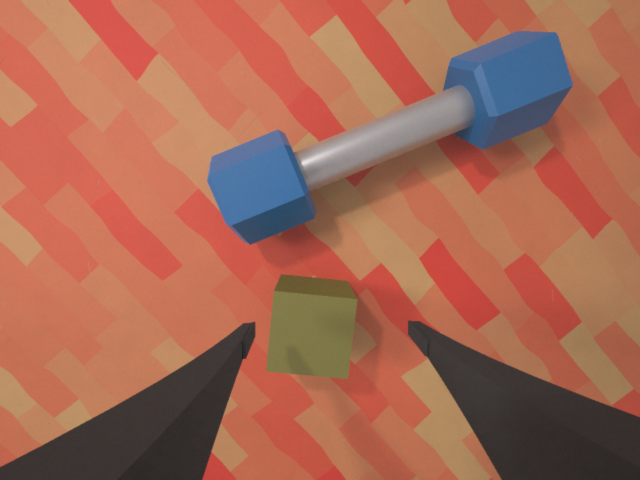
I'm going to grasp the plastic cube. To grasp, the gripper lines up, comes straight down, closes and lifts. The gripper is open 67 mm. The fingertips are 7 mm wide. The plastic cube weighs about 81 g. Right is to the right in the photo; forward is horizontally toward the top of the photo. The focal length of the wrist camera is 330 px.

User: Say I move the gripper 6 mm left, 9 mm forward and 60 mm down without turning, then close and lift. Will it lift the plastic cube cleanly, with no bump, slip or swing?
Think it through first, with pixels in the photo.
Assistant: Open fingertips: (261, 279) and (370, 278)
Their height above the table: 17 mm
Way in: clear.
The fingers overlap it by 28 mm from their tips.
They meet a corner or a slope.
That's too steep for friction to hold.
Answer: No

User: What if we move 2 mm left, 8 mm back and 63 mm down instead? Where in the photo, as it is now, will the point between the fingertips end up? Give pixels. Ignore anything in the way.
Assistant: (322, 304)

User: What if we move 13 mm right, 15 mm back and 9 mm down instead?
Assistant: (357, 351)

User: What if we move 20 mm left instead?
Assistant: (286, 328)

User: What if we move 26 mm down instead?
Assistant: (328, 310)

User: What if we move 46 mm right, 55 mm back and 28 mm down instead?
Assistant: (411, 405)

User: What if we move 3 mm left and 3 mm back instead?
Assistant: (324, 333)

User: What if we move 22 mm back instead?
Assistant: (332, 375)

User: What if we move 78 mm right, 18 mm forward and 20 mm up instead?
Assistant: (540, 298)
